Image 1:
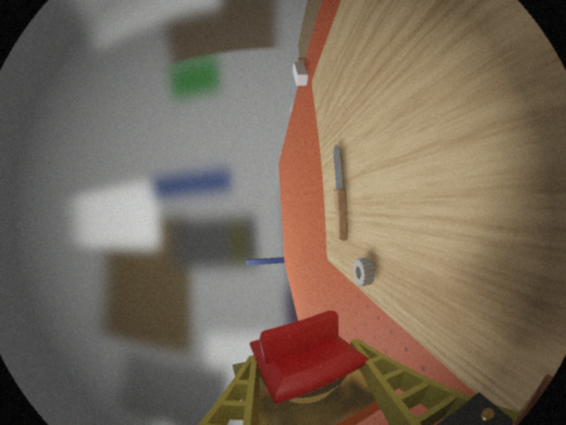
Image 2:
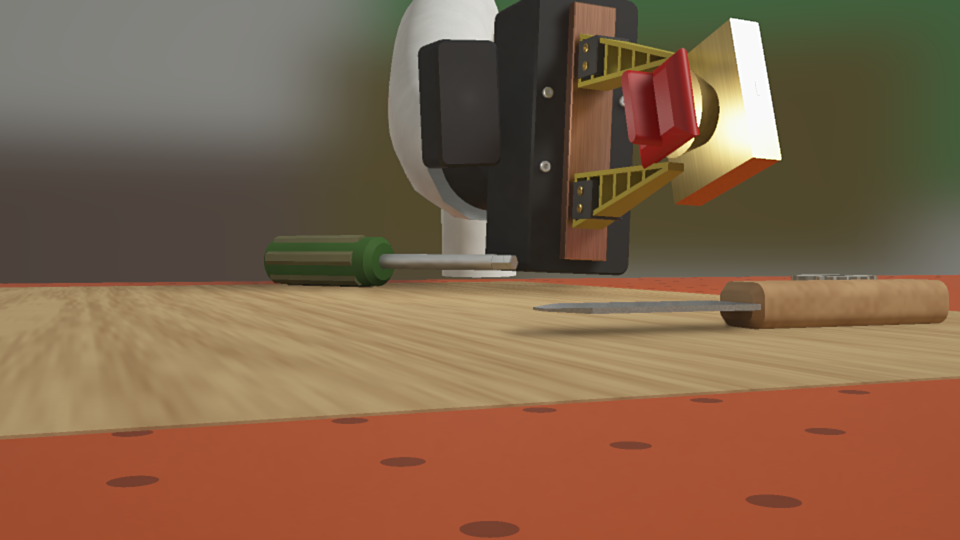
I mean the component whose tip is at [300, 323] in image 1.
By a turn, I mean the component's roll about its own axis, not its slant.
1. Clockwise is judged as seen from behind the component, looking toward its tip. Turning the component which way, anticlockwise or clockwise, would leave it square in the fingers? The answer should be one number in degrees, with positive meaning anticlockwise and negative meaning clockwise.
+17

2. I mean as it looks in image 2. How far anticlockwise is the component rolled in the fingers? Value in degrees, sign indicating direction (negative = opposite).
+17
